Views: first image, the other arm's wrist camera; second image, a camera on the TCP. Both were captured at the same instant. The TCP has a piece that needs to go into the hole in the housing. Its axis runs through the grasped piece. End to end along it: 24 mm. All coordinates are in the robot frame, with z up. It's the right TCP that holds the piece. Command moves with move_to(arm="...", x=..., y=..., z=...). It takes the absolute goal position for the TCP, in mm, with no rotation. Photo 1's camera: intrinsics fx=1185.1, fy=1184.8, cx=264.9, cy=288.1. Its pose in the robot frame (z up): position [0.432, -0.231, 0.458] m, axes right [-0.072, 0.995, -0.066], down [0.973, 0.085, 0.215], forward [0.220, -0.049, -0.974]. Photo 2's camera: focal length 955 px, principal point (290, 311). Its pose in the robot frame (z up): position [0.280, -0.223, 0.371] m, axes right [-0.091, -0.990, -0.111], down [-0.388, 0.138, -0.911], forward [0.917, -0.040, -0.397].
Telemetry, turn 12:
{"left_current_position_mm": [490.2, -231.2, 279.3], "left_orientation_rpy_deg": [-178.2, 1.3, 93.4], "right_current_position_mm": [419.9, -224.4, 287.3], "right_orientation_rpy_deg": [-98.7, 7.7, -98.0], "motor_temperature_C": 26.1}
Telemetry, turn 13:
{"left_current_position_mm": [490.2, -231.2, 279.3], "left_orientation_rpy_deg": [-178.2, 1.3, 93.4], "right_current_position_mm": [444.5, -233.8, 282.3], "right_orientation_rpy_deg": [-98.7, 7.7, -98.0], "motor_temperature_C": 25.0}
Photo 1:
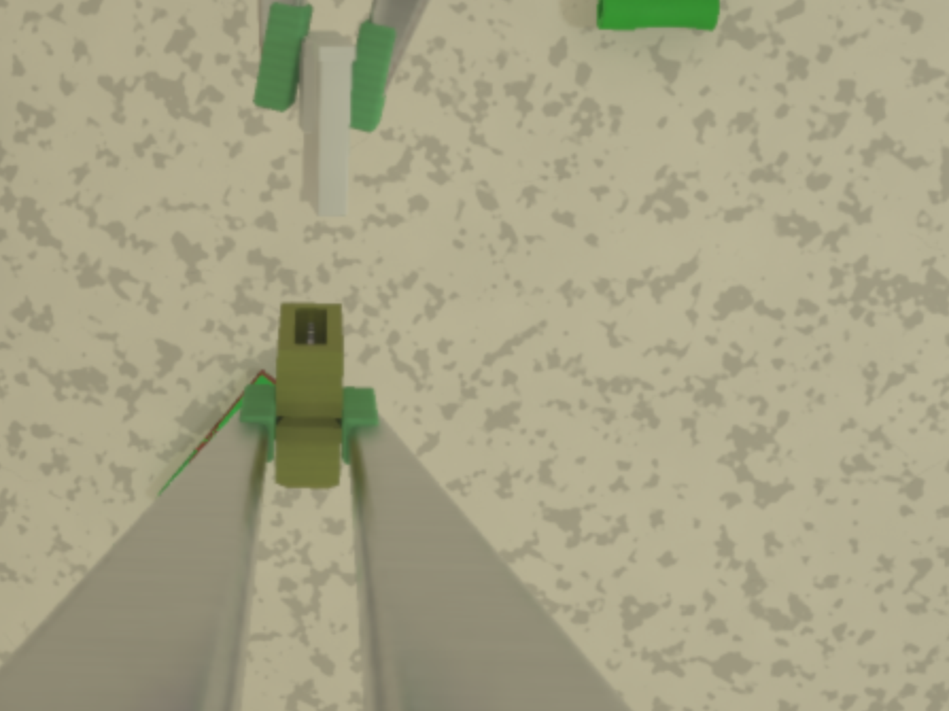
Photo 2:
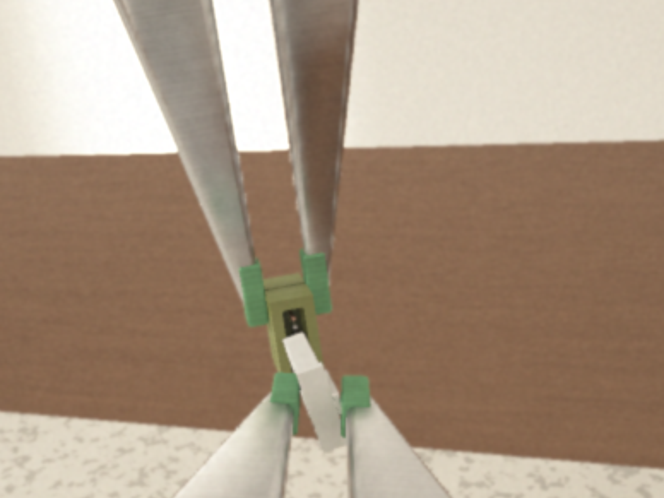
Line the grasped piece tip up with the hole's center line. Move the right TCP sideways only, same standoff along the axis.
move_to(arm="right", x=444.5, y=-235.3, z=281.7)

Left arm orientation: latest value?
[-178.2, 1.3, 93.4]

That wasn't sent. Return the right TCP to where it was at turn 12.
move_to(arm="right", x=419.9, y=-224.4, z=287.3)
